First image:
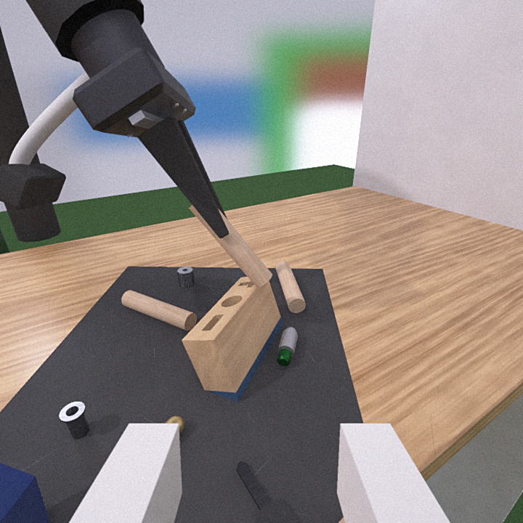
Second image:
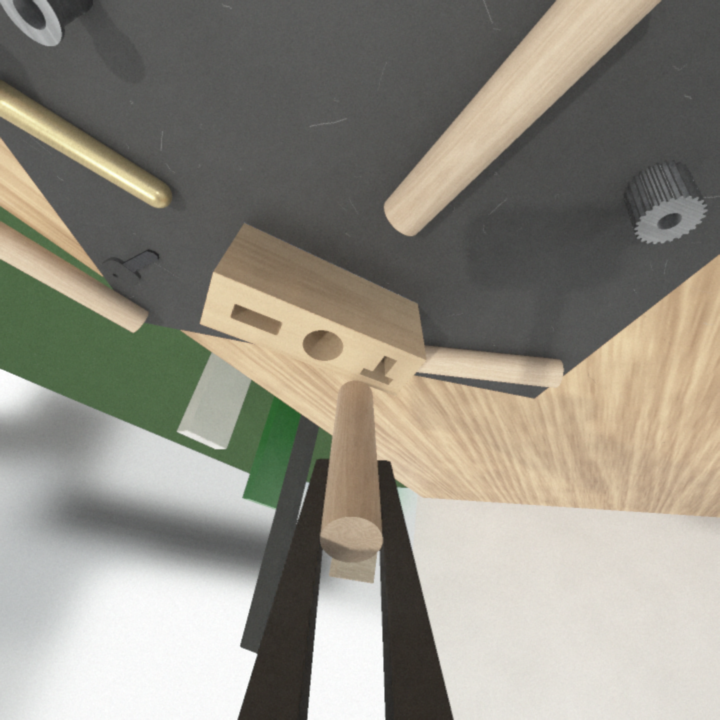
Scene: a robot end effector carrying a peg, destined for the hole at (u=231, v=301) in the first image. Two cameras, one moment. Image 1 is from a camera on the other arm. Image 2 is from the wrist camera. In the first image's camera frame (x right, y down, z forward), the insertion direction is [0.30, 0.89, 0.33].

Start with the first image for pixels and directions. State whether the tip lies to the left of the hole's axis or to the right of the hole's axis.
right
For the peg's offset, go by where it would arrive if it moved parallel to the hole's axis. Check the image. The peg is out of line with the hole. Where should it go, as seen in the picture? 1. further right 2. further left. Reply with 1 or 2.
2
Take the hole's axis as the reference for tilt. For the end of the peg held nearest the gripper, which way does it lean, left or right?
left
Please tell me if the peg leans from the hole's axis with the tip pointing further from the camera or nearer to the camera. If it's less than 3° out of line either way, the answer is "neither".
nearer
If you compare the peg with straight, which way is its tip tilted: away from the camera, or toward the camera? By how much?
Toward the camera, 4 degrees
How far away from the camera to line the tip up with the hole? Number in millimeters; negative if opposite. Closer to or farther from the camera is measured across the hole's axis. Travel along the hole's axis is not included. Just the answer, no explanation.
-12.8
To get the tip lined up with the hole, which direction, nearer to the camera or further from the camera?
nearer
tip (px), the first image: [264, 280]
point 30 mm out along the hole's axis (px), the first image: [221, 273]
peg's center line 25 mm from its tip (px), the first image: [248, 261]
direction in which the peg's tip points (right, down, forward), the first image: [0.61, 0.74, 0.27]
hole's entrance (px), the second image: [322, 346]
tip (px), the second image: [355, 396]
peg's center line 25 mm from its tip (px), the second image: [354, 419]
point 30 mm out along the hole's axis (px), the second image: [316, 388]
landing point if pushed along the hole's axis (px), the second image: [355, 391]
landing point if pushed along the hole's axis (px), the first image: [265, 283]
